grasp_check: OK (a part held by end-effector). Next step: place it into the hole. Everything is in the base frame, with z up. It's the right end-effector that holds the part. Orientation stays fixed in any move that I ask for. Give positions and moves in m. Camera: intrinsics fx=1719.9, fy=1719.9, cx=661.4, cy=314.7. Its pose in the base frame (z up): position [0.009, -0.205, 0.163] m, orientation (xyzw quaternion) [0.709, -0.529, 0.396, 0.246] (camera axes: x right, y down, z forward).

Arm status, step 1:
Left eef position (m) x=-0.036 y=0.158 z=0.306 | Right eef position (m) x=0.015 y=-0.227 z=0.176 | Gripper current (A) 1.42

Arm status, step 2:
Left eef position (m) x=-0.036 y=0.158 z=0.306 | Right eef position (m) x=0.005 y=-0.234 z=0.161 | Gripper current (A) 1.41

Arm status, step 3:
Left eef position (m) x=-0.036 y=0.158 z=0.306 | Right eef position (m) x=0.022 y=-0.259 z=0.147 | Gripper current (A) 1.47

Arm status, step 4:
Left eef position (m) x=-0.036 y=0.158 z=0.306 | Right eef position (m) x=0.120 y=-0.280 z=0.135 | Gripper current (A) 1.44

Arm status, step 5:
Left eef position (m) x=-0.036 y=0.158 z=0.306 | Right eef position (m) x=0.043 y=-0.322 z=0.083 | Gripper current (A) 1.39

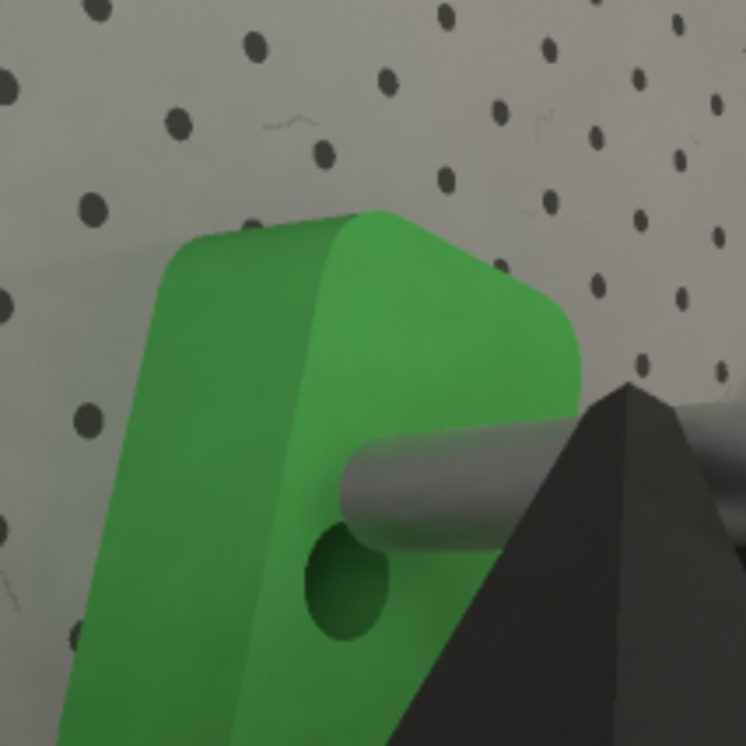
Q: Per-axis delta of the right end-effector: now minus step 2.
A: x=0.038 y=-0.088 z=-0.078
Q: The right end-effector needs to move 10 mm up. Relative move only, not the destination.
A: x=0.000 y=0.000 z=0.010
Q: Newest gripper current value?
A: 1.39 A
